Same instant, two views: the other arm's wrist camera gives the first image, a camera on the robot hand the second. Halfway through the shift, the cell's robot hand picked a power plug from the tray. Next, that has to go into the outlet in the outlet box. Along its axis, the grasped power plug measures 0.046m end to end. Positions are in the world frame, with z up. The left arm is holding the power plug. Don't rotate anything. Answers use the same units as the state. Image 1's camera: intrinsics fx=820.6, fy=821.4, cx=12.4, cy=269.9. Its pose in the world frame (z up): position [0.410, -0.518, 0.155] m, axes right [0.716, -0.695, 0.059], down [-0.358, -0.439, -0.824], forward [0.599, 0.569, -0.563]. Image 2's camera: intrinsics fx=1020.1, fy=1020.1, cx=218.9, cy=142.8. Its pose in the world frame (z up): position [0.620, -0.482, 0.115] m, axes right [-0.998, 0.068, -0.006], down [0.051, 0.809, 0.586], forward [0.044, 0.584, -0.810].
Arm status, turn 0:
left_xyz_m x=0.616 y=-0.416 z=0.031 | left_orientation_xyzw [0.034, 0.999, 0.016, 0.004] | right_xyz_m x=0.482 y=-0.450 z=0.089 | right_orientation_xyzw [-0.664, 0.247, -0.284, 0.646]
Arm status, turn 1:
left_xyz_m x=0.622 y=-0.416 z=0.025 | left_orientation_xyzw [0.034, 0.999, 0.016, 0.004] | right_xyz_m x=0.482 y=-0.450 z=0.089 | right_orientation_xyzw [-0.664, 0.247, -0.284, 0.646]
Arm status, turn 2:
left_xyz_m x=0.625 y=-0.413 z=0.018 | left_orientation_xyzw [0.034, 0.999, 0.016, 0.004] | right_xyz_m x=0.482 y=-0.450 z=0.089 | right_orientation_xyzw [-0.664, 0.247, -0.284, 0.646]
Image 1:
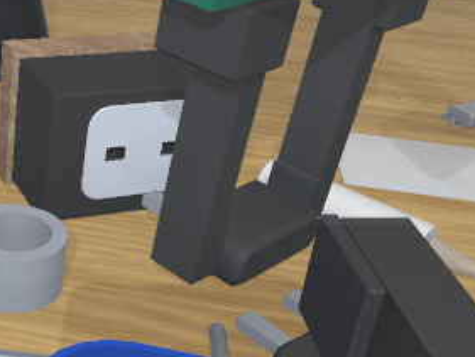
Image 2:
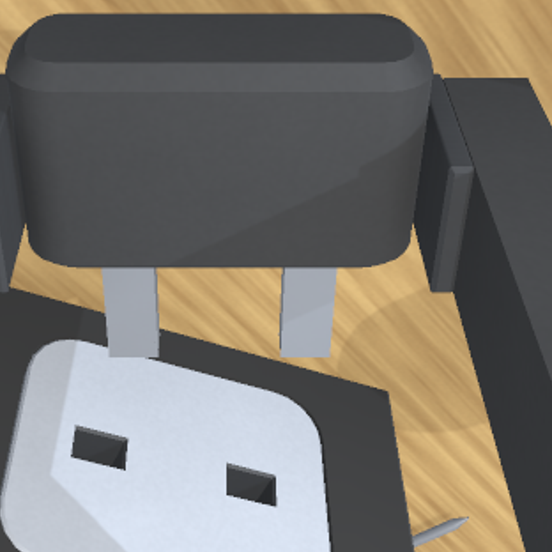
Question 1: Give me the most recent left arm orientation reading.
[0.034, 0.999, 0.016, 0.004]

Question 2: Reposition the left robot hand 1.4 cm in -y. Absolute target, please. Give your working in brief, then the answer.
Now at x=0.625 y=-0.413 z=0.018
Move by x=0.000 y=-0.014 z=0.000
x: 0.625 + 0.000 = 0.625
y: -0.413 - 0.014 = -0.427
z: 0.018 + 0.000 = 0.018
Answer: x=0.625 y=-0.427 z=0.018
